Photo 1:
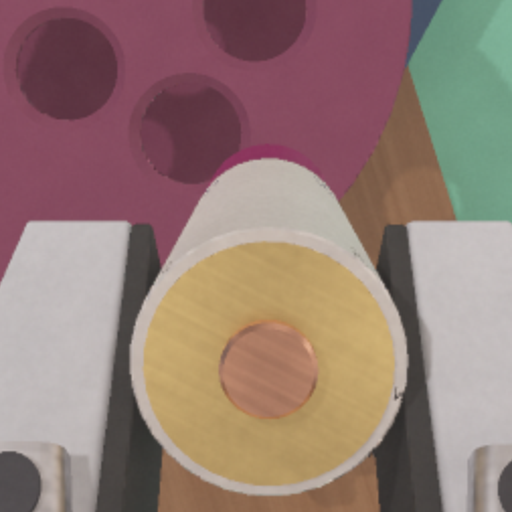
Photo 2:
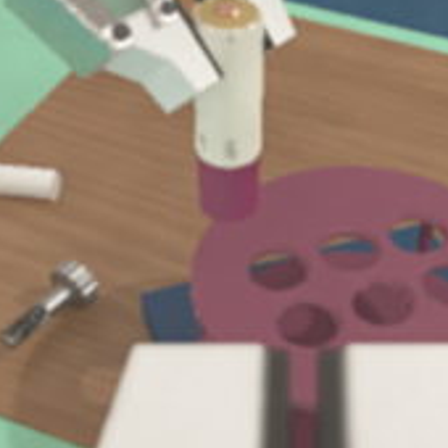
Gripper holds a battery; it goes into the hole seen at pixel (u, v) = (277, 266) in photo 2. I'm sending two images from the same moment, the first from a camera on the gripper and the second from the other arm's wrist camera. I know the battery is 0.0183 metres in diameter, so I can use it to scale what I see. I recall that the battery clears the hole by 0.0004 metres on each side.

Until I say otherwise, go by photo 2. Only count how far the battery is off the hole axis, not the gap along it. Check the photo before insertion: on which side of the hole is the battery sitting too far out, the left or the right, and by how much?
The left, 16 mm
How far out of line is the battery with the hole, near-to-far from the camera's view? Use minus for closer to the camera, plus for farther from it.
-6 mm
